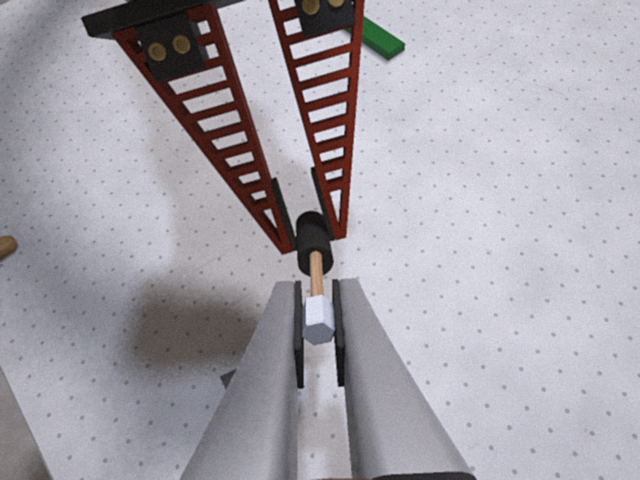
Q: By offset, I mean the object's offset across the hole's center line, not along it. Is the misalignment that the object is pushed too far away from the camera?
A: No
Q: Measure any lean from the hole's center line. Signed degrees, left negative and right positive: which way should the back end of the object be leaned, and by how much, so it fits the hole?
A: +3°
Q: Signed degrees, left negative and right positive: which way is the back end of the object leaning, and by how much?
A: -3°
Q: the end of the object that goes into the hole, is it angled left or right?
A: right
